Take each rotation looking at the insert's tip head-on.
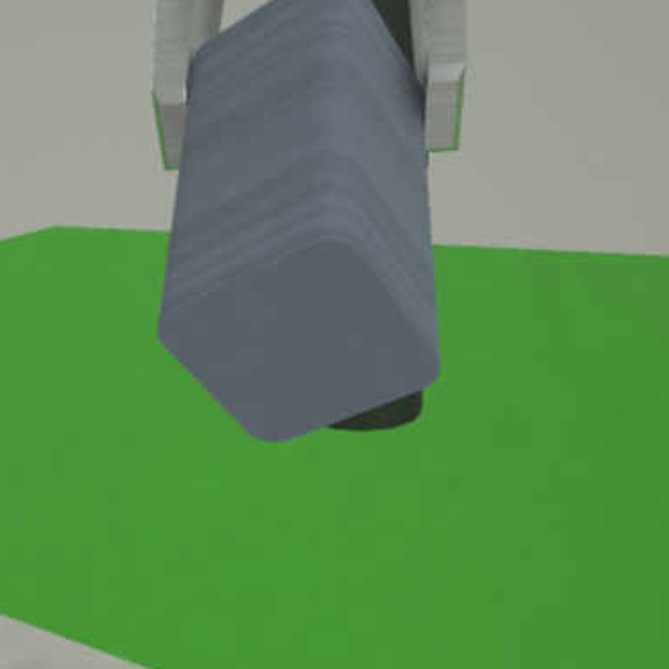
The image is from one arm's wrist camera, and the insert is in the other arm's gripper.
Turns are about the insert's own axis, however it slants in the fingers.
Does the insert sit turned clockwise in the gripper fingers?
No
